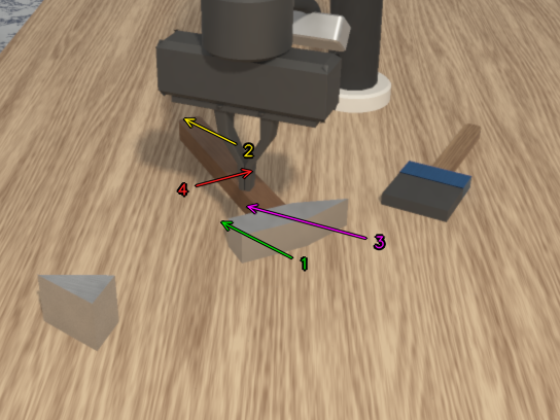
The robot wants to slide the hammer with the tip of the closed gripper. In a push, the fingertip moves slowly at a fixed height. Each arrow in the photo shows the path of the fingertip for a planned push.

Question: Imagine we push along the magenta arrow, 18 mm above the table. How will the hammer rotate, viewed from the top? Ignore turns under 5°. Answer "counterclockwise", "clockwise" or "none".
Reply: counterclockwise
